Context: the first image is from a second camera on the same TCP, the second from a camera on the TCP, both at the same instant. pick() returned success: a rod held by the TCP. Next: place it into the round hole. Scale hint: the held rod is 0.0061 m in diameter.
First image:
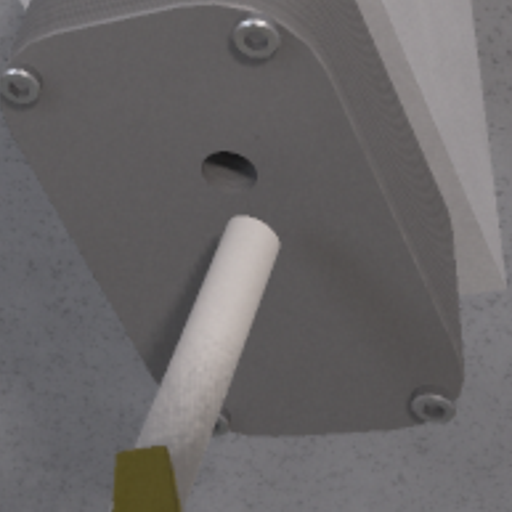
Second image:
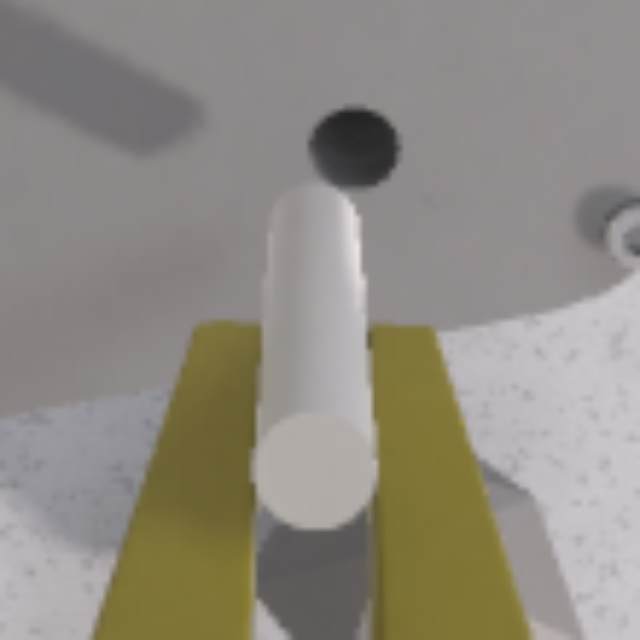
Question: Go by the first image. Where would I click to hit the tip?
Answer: [253, 236]
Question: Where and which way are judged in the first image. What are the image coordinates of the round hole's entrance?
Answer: [229, 172]
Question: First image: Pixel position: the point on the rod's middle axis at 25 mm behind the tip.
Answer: [171, 444]
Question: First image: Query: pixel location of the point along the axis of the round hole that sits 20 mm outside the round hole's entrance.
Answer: [209, 323]
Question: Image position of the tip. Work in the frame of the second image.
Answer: [313, 226]
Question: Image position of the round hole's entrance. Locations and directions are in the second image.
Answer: [354, 149]
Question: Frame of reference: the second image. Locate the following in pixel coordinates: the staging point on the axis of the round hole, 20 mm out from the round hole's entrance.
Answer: [366, 285]
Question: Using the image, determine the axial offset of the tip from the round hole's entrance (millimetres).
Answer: 6.3 mm
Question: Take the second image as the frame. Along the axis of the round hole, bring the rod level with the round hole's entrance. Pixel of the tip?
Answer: [311, 185]
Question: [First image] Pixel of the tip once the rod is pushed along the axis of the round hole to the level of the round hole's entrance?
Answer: [257, 192]
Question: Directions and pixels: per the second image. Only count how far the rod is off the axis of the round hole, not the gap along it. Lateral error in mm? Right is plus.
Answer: -3.2 mm
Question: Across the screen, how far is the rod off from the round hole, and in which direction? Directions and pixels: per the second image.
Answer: 3.2 mm to the left
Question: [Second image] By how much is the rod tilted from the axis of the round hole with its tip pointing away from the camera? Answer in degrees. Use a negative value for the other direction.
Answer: 14
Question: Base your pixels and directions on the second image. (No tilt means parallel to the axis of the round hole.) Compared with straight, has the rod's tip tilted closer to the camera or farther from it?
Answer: Farther from the camera.
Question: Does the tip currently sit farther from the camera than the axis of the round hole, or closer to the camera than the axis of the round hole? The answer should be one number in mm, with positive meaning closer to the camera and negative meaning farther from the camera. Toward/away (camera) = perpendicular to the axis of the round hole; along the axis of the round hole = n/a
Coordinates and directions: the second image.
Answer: -2.6
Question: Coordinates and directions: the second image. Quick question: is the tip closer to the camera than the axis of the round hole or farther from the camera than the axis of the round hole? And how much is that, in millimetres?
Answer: Farther, 2.6 mm
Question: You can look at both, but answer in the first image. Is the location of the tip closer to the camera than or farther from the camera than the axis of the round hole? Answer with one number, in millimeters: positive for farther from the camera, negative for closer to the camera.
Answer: 2.2
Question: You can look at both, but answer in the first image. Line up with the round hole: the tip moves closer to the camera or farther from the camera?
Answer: Closer
